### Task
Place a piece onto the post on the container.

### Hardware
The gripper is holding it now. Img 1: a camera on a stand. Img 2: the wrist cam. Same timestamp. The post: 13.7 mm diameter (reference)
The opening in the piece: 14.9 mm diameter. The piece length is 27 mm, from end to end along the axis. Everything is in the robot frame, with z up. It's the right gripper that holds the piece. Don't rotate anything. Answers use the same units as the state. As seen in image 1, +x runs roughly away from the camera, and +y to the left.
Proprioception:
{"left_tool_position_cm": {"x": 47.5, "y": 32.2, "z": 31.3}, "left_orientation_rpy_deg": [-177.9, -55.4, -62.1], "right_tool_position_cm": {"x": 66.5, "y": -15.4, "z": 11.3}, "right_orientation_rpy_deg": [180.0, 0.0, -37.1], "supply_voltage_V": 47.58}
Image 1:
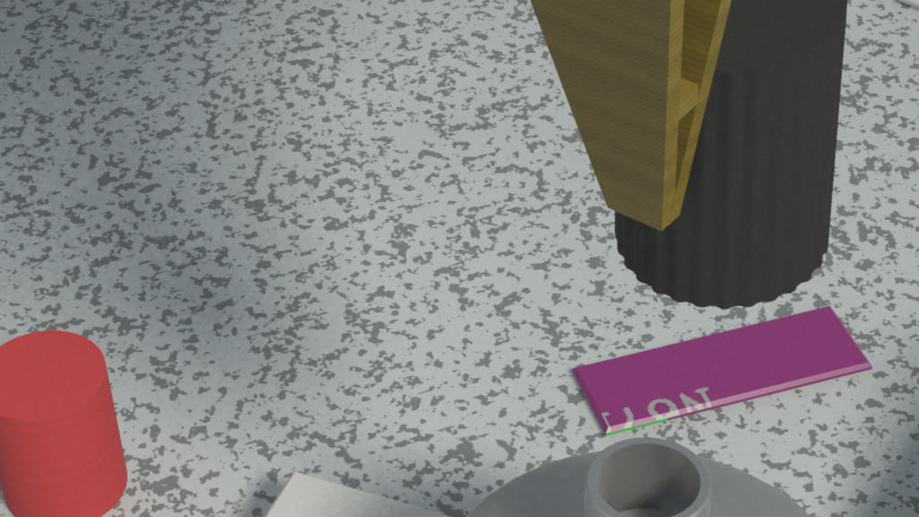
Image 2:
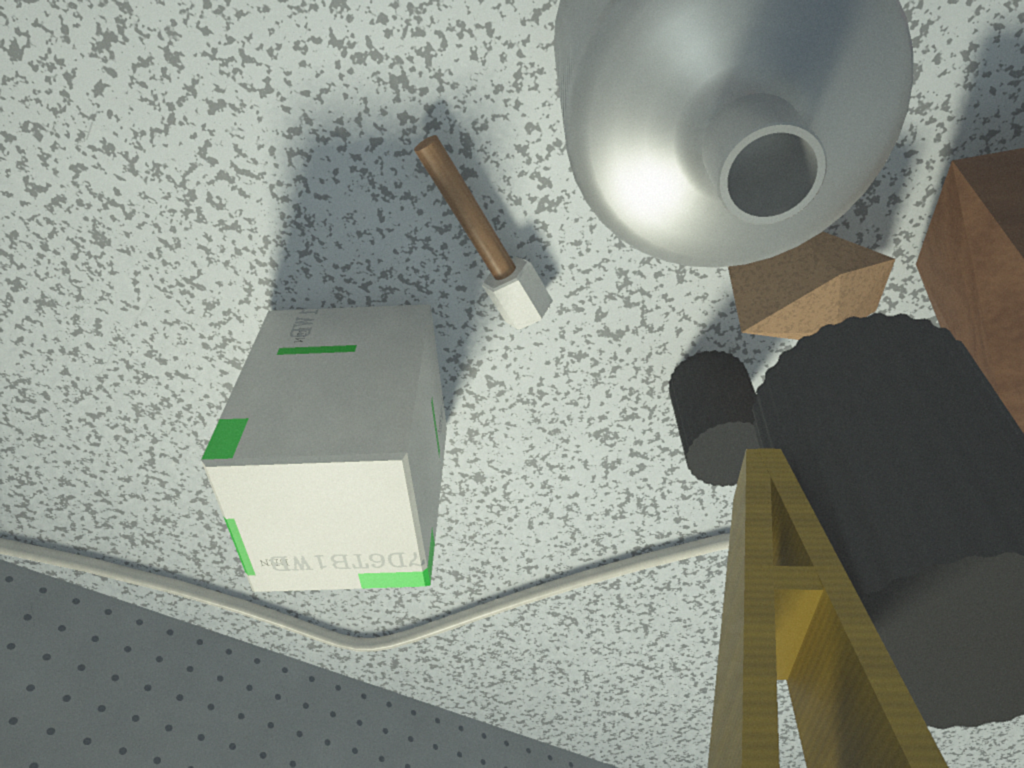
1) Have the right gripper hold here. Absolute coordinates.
{"x": 66.5, "y": -15.4, "z": 11.3}
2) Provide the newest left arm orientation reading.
[-177.9, -55.4, -62.1]
